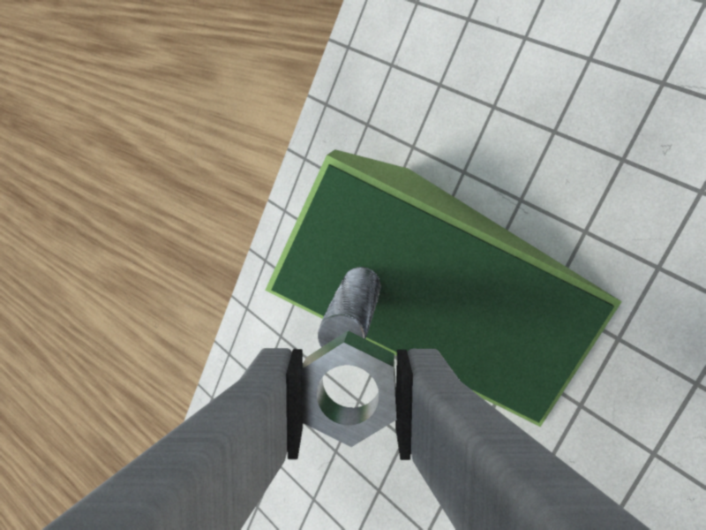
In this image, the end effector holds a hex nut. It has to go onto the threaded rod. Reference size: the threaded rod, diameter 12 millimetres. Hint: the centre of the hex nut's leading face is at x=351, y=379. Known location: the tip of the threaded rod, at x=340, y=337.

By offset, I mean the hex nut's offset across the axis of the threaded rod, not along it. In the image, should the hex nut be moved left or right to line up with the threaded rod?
Left
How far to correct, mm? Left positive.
6 mm
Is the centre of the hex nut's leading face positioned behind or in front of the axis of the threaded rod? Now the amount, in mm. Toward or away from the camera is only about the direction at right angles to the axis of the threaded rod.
1 mm behind
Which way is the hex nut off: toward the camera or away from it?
Away from the camera, 1 mm.
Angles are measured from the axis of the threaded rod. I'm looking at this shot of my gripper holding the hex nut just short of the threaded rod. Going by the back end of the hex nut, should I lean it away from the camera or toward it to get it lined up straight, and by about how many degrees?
Away from the camera, 8°
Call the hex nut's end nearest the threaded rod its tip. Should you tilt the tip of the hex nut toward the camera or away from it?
toward
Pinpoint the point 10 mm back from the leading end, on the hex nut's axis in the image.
x=347, y=395
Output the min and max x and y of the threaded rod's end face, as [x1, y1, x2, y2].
[317, 315, 364, 359]
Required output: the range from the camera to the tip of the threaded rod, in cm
16.3 cm
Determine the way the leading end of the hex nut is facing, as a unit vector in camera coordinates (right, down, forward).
[0.08, -0.15, 0.99]
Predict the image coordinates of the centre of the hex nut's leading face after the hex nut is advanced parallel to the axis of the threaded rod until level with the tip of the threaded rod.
x=360, y=349
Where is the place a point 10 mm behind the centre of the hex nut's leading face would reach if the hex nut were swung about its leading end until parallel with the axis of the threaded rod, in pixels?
x=345, y=400
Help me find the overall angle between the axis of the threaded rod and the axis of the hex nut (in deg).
8
